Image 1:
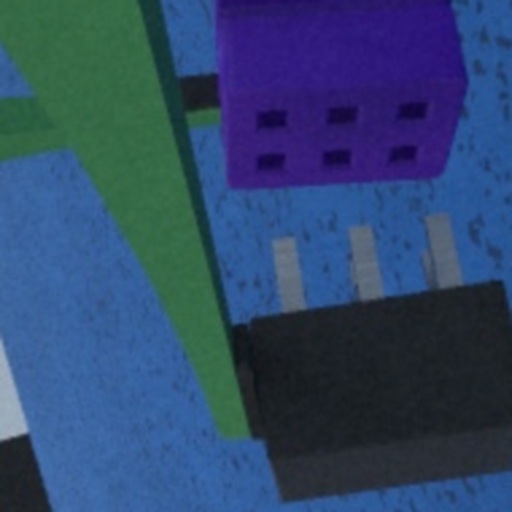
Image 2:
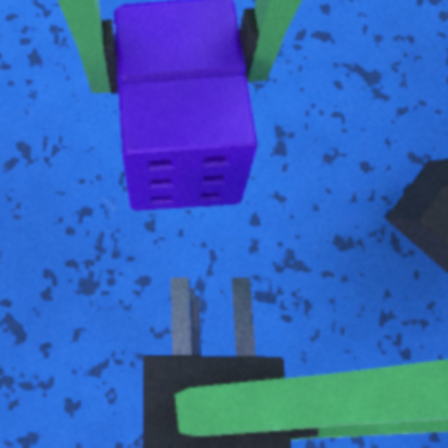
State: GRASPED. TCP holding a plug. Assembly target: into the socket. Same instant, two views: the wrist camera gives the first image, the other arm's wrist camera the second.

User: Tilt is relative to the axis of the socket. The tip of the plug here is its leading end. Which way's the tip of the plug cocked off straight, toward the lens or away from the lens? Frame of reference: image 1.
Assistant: Toward

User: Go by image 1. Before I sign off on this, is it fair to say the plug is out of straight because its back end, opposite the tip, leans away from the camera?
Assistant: Yes

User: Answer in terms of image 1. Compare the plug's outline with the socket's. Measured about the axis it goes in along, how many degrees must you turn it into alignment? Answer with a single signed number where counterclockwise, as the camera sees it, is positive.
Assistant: -7 degrees

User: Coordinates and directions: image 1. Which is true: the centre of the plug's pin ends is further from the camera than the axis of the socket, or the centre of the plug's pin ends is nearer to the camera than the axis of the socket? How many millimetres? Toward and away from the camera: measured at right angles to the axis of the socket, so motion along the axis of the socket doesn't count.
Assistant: Nearer, 2.1 mm

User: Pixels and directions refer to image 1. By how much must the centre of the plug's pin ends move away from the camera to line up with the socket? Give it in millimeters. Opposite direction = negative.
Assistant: 2.1

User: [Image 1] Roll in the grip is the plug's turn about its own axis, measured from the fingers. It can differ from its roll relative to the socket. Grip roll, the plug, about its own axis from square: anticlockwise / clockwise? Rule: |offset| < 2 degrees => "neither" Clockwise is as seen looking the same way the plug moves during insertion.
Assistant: neither

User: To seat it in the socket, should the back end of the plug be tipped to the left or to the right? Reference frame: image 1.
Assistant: left
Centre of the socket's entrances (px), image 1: (341, 139)
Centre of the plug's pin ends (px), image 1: (359, 248)
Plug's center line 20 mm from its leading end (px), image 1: (391, 423)
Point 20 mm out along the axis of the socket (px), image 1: (361, 288)
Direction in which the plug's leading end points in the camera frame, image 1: [-0.11, -0.91, 0.40]
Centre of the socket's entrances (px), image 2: (187, 181)
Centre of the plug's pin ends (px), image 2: (213, 288)
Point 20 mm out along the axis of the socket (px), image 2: (202, 317)
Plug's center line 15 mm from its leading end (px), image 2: (219, 405)
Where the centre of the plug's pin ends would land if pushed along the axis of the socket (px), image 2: (201, 180)
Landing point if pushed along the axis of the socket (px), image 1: (343, 128)

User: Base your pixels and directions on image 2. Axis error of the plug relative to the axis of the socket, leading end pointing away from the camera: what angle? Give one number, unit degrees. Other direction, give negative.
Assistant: -3
